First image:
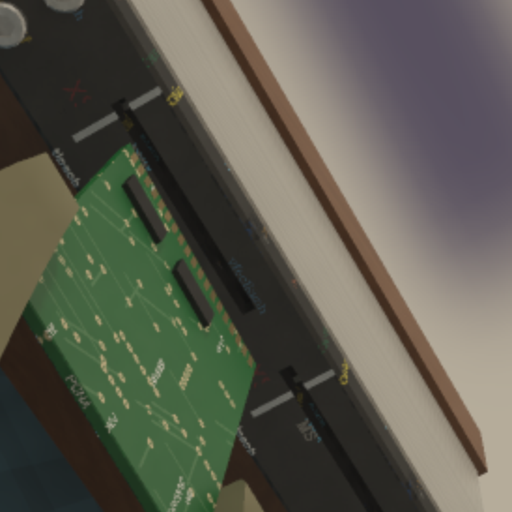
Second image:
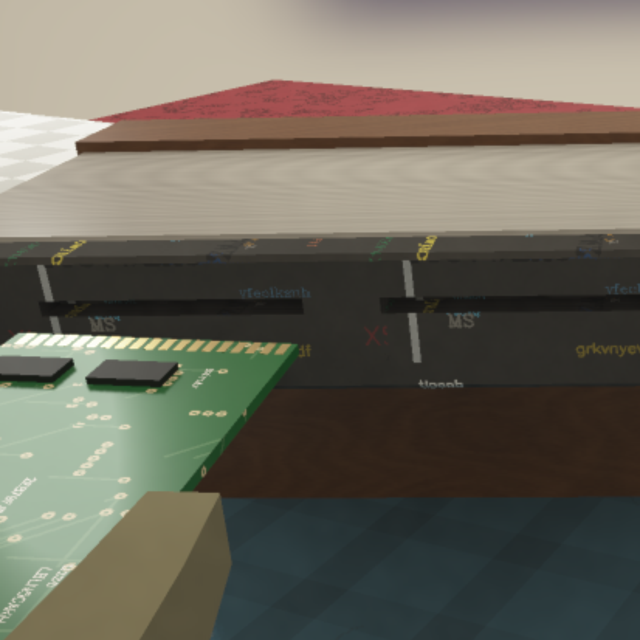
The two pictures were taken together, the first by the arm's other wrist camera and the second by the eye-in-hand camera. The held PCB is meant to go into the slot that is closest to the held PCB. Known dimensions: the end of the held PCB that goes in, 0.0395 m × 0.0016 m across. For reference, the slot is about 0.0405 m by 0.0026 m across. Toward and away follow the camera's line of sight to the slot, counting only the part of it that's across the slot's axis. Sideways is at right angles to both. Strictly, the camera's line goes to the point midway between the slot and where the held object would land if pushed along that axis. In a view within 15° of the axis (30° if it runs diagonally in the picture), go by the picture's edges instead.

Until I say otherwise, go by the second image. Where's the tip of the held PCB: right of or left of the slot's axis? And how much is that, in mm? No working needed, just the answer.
Right, 4.5 mm

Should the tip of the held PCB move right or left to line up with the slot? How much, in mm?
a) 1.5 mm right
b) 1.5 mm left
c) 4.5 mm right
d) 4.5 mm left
d

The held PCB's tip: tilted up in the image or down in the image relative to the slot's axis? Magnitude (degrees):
Up, 1 deg

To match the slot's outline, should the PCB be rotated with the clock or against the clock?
against

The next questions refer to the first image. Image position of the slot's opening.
[185, 209]

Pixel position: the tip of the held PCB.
[190, 259]

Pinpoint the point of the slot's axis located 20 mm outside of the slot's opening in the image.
[169, 244]

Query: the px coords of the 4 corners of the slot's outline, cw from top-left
[110, 105], [124, 97], [256, 308], [243, 315]

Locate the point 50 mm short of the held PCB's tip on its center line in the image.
[130, 374]

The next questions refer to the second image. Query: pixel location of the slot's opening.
[171, 307]

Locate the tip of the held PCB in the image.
[159, 343]

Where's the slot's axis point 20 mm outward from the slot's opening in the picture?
[113, 358]

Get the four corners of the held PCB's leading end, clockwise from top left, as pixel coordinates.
[20, 332], [297, 343], [299, 353], [22, 343]

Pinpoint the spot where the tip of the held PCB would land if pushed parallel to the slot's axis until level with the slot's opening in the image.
[199, 305]

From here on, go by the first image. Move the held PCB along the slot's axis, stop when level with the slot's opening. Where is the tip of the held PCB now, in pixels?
[201, 231]
